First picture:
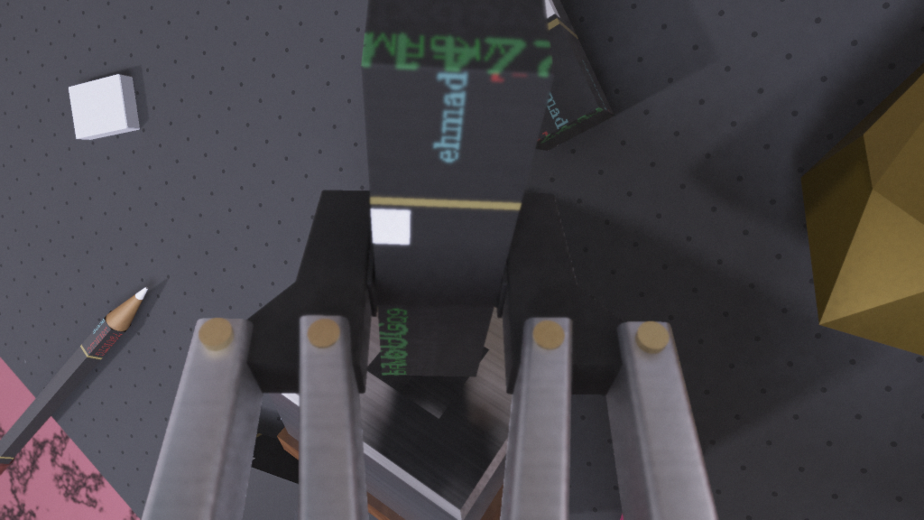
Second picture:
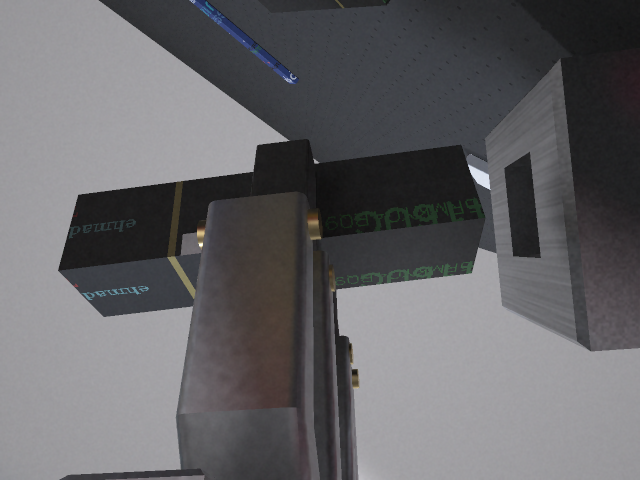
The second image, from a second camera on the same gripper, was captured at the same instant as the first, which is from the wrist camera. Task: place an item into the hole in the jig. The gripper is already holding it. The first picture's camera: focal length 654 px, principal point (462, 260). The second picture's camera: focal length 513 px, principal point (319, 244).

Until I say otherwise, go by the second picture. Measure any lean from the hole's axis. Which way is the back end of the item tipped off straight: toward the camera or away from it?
The back end is tipped toward the camera.

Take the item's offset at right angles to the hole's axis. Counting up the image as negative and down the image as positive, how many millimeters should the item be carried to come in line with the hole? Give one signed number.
+0.9 mm

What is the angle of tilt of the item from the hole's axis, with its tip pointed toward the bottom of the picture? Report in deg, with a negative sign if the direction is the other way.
-1.3

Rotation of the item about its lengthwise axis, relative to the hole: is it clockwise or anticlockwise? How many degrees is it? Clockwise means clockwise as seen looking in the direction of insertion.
34.5 degrees anticlockwise

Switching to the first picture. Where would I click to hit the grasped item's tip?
(430, 333)

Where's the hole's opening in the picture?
(428, 359)

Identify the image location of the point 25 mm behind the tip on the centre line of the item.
(435, 275)

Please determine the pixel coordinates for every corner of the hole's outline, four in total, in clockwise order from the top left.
(418, 306), (489, 349), (439, 418), (364, 369)

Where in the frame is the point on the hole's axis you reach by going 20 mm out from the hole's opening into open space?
(427, 315)

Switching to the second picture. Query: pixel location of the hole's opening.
(520, 208)

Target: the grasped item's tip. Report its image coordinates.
(466, 210)

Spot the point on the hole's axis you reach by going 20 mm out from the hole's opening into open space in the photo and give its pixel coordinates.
(425, 218)

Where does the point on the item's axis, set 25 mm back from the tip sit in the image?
(351, 224)

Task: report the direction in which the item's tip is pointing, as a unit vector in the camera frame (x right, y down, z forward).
[0.99, -0.12, -0.05]

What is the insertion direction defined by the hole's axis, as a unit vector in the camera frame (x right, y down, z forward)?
[0.99, -0.10, -0.12]

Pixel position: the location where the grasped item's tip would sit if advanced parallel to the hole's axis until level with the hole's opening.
(520, 204)

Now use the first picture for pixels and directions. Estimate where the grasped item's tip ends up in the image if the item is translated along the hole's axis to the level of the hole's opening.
(430, 356)
